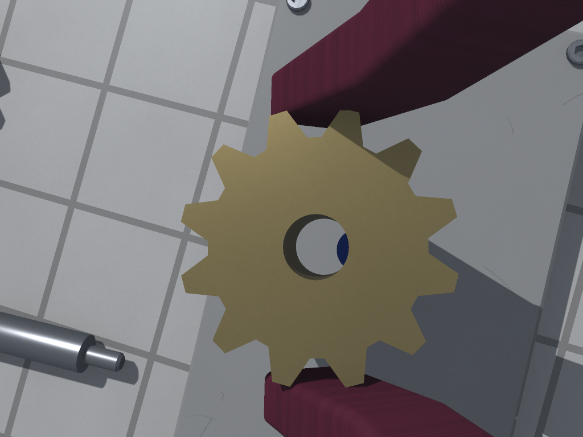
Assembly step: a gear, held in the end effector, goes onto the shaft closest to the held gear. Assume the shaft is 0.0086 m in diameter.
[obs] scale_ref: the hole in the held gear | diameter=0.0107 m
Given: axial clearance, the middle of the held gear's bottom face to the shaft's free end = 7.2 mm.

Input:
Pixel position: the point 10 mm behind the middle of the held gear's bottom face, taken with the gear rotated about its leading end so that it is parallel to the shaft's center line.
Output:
(319, 246)
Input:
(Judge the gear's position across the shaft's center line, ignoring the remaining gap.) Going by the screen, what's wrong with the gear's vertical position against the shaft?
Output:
It's high
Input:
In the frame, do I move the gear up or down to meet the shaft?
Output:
down
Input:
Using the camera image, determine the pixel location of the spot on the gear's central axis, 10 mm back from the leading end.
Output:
(319, 246)
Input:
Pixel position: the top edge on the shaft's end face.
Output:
(357, 232)
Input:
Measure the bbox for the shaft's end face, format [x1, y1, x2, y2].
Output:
[340, 232, 375, 267]
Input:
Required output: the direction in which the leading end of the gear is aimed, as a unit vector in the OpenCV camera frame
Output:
[0.12, 0.04, 0.99]
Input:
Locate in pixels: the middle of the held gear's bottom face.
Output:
(323, 246)
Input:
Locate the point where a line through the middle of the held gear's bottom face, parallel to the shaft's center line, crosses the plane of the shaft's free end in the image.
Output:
(326, 246)
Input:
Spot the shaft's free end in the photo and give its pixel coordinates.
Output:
(357, 250)
